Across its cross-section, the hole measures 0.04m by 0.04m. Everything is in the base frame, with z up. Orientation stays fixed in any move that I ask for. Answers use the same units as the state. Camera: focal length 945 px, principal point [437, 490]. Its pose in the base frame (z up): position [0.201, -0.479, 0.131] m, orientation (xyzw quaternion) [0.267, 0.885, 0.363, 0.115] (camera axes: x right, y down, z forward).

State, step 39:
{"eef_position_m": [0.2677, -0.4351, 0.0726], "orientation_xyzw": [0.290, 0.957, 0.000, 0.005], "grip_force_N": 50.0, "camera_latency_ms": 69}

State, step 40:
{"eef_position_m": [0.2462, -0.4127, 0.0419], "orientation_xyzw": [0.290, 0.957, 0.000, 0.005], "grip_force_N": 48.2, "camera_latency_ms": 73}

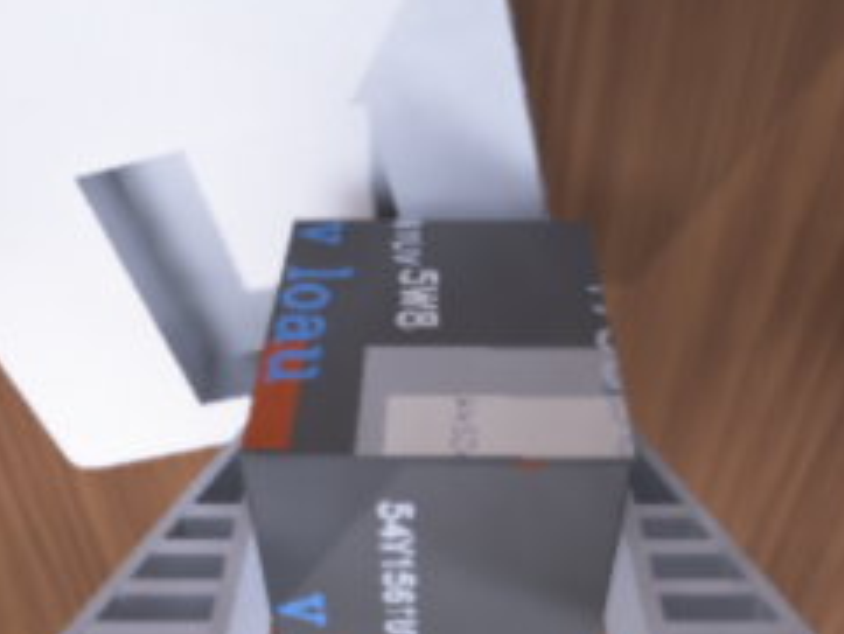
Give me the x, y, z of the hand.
[0.2462, -0.4127, 0.0419]
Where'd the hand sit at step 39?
[0.2677, -0.4351, 0.0726]
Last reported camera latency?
73 ms
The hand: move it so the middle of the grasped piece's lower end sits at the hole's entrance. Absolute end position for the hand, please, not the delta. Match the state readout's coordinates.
[0.2606, -0.4339, 0.0404]
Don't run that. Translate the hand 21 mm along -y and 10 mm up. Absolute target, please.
[0.2462, -0.4337, 0.0519]
